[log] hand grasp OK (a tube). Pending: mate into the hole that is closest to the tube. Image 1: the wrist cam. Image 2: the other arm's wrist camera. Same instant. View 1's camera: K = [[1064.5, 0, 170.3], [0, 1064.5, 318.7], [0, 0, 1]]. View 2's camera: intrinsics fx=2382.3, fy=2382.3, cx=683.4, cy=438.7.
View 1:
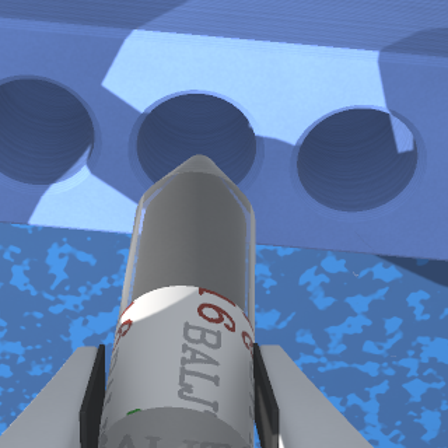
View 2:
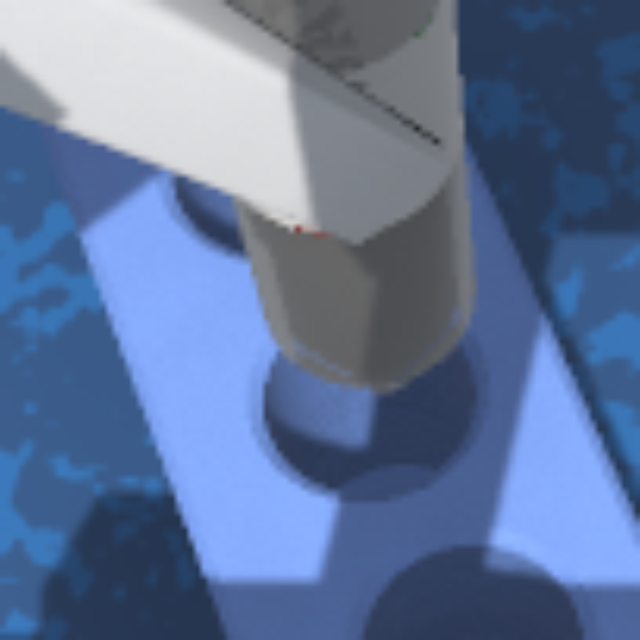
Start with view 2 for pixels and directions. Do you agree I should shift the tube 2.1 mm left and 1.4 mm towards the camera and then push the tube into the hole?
Yes. It's already straight, so go ahead.
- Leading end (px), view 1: (199, 166)
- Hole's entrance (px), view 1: (196, 151)
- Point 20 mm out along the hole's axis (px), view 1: (194, 203)
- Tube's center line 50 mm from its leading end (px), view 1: (187, 314)
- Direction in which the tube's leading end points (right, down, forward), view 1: [0.07, -0.63, 0.77]
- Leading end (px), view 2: (382, 369)
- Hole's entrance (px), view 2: (368, 391)
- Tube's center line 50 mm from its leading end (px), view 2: (346, 163)
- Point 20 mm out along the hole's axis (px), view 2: (352, 314)
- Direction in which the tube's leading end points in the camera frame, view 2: [-0.05, 0.39, 0.92]
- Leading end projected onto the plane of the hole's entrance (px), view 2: (383, 377)
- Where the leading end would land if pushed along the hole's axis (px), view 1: (199, 161)
